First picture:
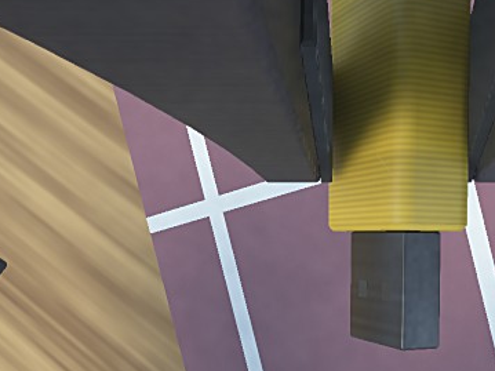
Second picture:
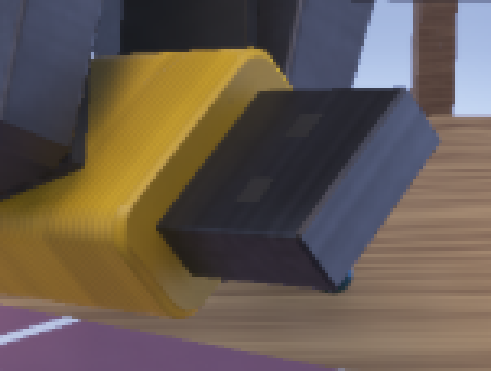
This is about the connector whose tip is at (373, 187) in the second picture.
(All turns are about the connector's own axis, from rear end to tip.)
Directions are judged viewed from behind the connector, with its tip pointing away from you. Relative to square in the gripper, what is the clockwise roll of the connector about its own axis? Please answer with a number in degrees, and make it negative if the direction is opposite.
-27
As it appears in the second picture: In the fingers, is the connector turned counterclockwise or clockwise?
Clockwise
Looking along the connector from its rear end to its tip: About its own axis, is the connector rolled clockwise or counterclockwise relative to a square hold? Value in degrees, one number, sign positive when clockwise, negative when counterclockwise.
-27
